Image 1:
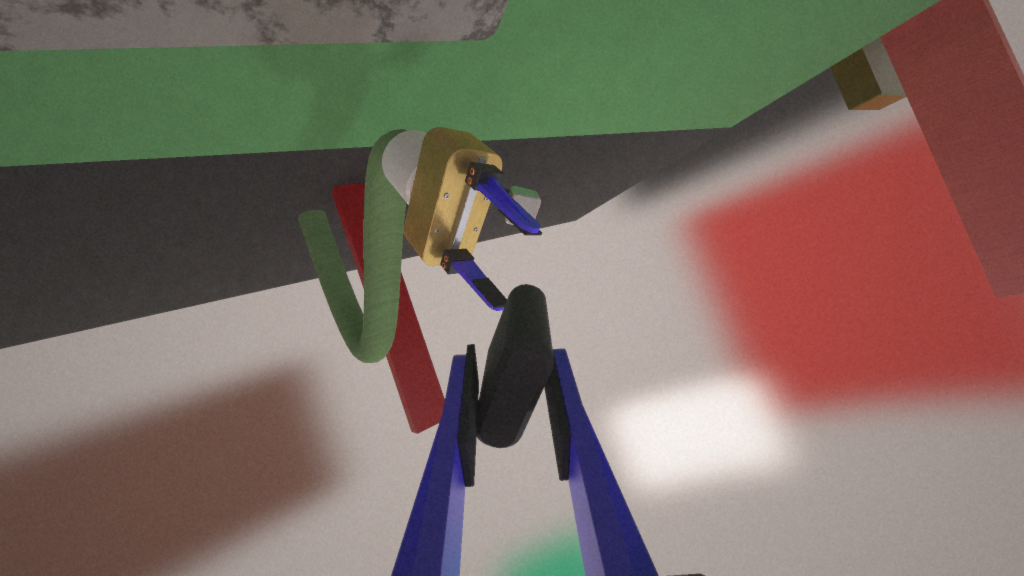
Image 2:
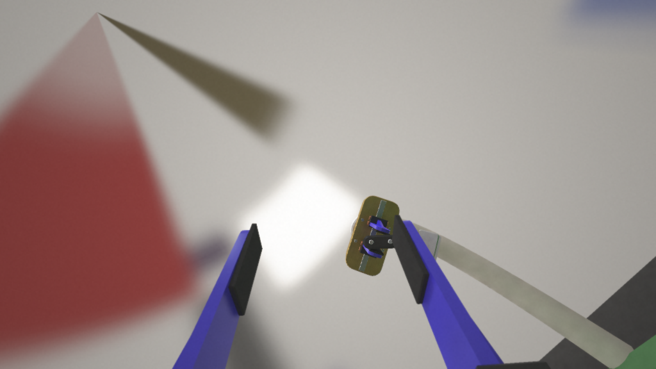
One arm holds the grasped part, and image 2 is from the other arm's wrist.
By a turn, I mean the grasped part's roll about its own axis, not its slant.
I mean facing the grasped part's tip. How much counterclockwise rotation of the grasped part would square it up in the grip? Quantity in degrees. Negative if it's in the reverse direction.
-22
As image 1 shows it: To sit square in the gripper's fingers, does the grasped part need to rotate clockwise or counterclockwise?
Counterclockwise
